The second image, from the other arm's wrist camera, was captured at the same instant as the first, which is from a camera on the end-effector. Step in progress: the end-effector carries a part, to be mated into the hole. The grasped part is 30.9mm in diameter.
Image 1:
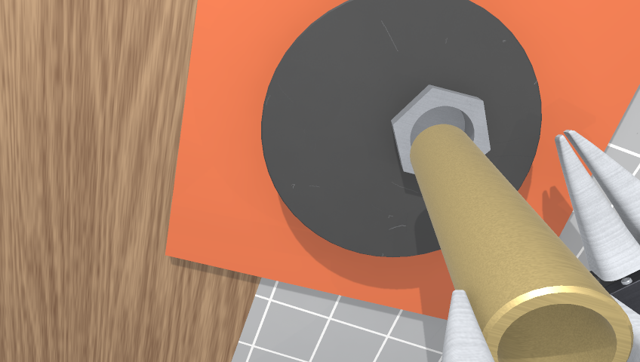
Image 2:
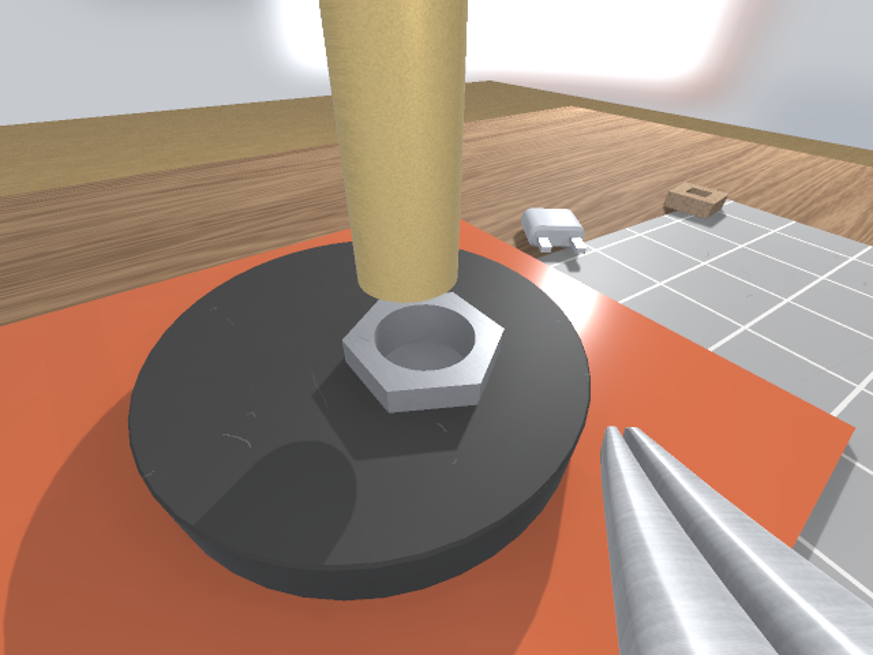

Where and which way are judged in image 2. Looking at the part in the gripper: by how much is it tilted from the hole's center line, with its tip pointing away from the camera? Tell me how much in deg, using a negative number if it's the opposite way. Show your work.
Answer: If it were straight, the part would be seen about 58° from end-on
It's seen about 61° from end-on
Its rear end leans 61 - 58 = 3° away from the camera, so its tip points towards the camera
So: -3
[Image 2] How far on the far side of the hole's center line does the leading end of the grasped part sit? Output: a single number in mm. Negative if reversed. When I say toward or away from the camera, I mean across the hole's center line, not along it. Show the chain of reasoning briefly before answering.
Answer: Image 2: tip at [407, 275], hole at [425, 334]
Image 1: tip at [440, 154], hole at [442, 137]
Let g be the gap along the axis, d the offset away from image 2's camera, and s the offset to the right in image 2
s ≈ -5.4 mm
In image 2 it looks 18.3 mm out along the axis: 0.76 g + 0.65 d + 0.02 s = 18.3
In image 1 it looks 6.3 mm out along the axis: 0.36 g - 0.93 d + 0.01 s = 6.3
Solving: g = 22.6 mm, d = 1.9 mm
So: 1.9
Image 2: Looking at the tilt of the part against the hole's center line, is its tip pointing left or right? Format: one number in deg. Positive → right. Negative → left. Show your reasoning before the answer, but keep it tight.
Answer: Tip at [407, 275]
50 mm back along its center line: [398, 85]
If it were straight, that would be at [403, 87]
The difference has a component of 5.3 px left
At about 4.36 px/mm, that's 5.3 / 4.36 = 1.2 mm
Its rear end leans asin(1.2 / 50) = 1° that way, so its tip points right
So: 1
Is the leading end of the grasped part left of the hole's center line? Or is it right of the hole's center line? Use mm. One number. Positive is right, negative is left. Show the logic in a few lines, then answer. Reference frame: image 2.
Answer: Tip at [407, 275], hole at [425, 334]
Gap along the axis ≈ 22.6 mm
Pushed straight in, it lands at [409, 331]
Its miss has a component of 15.7 px left
Scale that way ≈ 2.89 px/mm
Offset = 15.7 / 2.89 = 5.4 mm
So: -5.4
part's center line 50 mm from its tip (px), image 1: [463, 192]
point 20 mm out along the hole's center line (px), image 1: [450, 148]
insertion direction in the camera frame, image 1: [0.04, -0.37, 0.93]
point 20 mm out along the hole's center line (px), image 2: [425, 285]
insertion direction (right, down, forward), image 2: [-0.02, 0.77, 0.64]
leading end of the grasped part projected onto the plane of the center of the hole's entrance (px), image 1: [431, 141]
